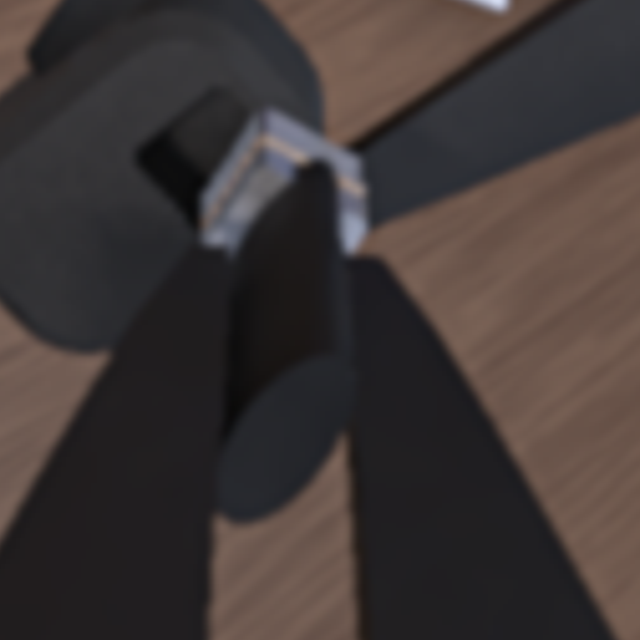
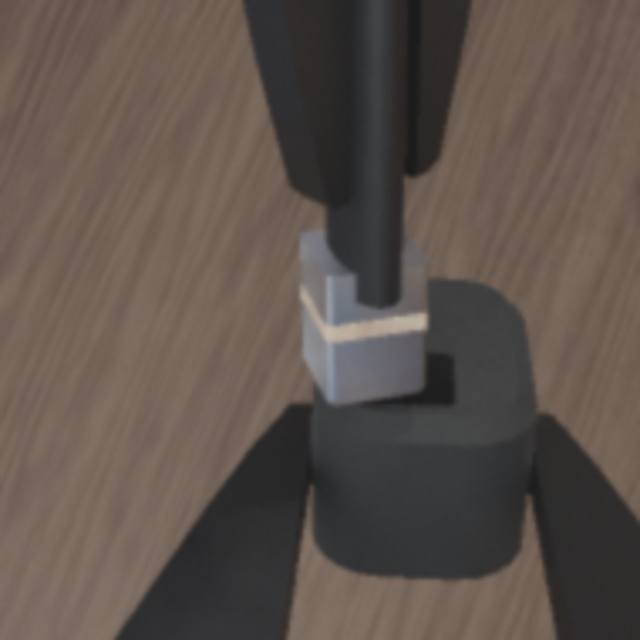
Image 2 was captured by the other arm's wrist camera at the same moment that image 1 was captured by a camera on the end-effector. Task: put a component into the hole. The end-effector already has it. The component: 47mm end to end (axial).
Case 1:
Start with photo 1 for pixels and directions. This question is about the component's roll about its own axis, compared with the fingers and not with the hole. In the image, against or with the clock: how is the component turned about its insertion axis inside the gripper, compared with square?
with the clock
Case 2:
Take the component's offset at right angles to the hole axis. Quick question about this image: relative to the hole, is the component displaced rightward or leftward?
It's displaced rightward.
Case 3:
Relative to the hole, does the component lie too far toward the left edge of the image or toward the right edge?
It lies too far toward the right edge.
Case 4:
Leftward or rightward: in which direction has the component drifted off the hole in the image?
Rightward
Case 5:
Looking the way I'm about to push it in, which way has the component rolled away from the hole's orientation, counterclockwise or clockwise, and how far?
Counterclockwise, 19.2°.
